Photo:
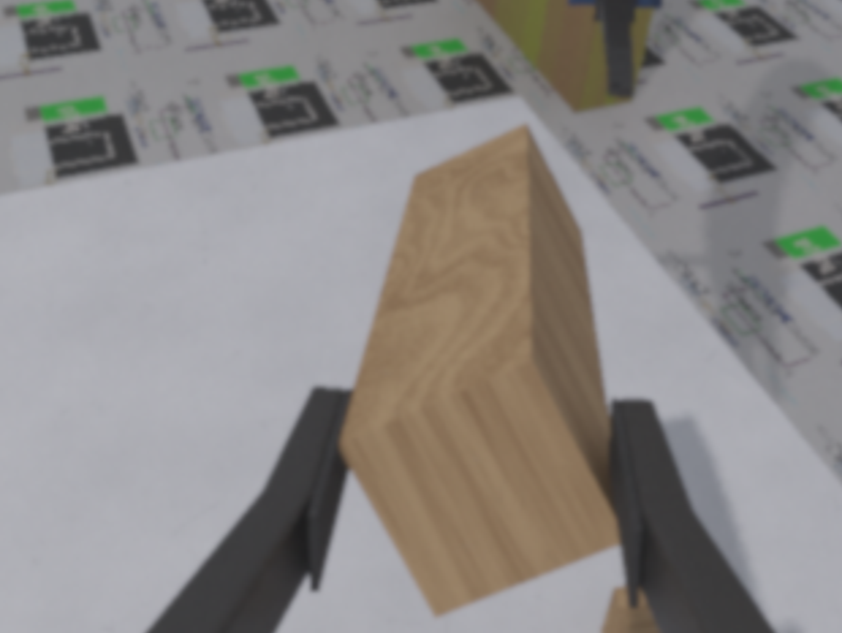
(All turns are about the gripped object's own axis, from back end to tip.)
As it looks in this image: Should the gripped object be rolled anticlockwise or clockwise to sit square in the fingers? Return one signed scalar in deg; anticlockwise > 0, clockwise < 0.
-27
